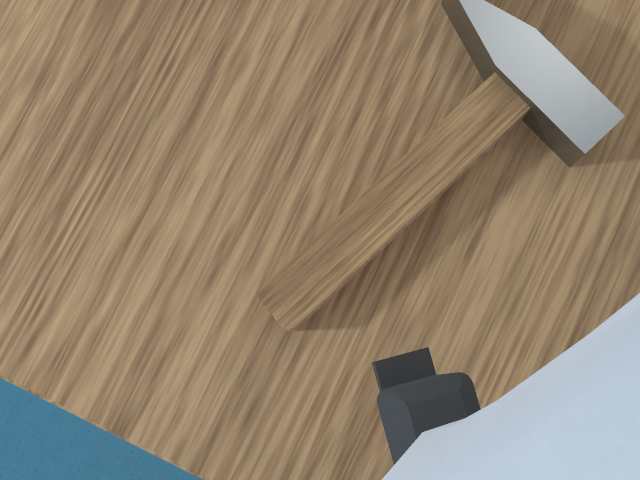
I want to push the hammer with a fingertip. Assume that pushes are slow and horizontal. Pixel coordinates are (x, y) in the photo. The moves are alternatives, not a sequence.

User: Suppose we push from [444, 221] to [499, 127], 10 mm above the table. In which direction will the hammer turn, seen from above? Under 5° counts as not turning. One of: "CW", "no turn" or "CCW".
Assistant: CW

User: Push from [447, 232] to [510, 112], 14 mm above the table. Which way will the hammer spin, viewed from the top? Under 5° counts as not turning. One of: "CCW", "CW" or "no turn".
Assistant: CW

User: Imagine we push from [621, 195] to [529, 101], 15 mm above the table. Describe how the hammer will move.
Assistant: It slides along with almost no turn.
